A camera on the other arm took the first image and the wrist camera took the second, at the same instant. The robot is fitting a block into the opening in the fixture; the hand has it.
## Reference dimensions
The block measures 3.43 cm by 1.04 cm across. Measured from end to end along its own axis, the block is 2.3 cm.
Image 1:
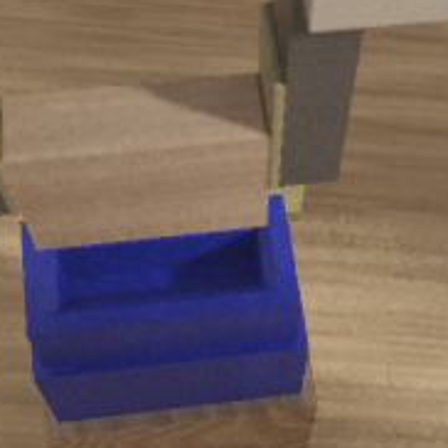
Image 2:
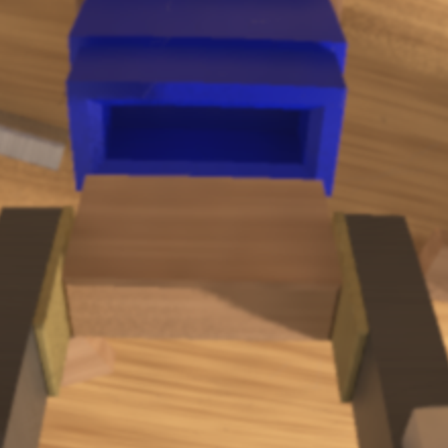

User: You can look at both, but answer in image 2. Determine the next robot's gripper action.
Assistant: It's lined up and straight, so slide it straight in.
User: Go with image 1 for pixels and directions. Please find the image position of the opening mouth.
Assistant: (159, 262)
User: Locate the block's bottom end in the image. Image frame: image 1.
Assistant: (149, 210)
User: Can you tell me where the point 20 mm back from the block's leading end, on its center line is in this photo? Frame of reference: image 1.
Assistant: (135, 130)
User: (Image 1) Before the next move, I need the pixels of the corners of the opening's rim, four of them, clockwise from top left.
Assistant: (53, 245), (257, 223), (265, 280), (57, 303)
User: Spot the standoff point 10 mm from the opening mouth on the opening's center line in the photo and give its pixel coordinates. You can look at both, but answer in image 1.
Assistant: (154, 233)
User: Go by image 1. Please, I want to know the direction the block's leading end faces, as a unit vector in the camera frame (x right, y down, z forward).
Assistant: [-0.04, 0.35, 0.94]
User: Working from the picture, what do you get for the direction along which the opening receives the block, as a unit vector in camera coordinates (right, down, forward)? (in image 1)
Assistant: [-0.04, 0.35, 0.94]
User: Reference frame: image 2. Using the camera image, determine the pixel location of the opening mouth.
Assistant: (204, 140)
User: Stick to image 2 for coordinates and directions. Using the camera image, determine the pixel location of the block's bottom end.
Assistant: (203, 203)
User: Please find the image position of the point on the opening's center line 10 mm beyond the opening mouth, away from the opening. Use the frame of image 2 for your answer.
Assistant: (204, 173)
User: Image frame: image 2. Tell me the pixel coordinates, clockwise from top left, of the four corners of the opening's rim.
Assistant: (99, 110), (311, 115), (305, 170), (103, 166)
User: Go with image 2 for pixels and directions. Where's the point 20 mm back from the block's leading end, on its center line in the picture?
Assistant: (201, 295)
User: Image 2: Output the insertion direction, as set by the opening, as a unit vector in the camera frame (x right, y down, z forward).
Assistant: [-0.01, -0.66, 0.76]
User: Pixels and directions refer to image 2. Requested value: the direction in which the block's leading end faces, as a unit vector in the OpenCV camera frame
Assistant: [-0.01, -0.65, 0.76]
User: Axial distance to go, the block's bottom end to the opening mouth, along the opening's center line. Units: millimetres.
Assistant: 17.5 mm
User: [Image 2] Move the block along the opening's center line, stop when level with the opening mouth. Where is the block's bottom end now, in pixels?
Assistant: (204, 142)
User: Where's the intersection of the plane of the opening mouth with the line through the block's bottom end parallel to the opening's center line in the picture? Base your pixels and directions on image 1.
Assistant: (159, 264)
